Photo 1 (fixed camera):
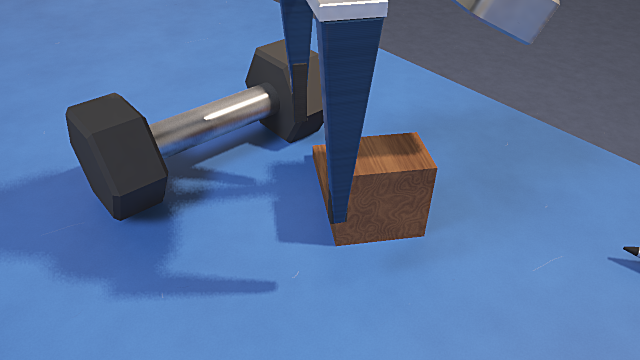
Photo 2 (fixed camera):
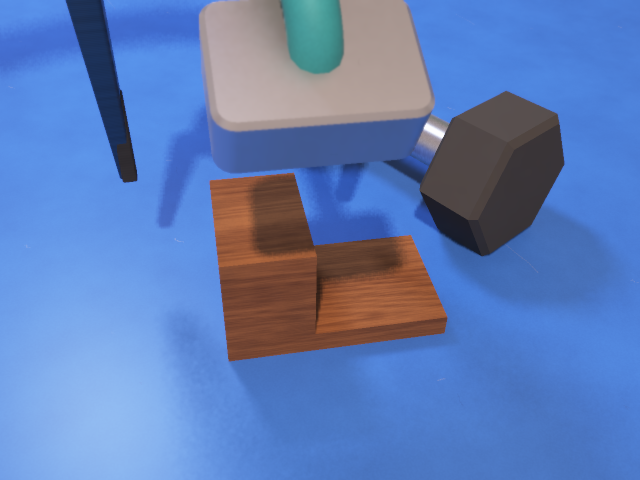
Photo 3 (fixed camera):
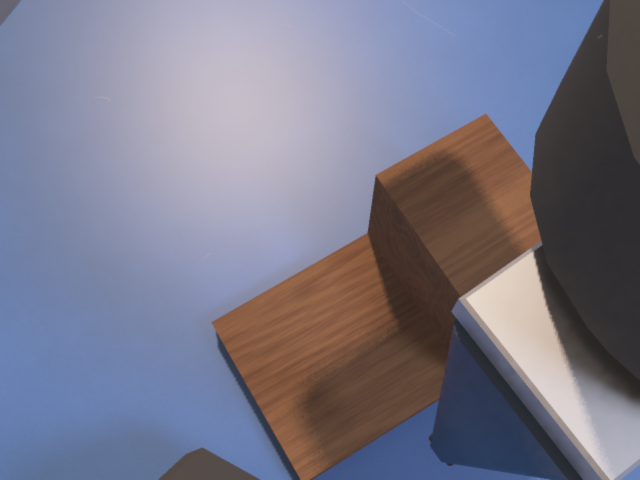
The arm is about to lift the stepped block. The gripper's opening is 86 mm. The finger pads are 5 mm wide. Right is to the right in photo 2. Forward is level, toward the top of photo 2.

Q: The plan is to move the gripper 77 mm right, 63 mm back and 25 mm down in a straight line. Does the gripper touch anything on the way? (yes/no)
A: yes
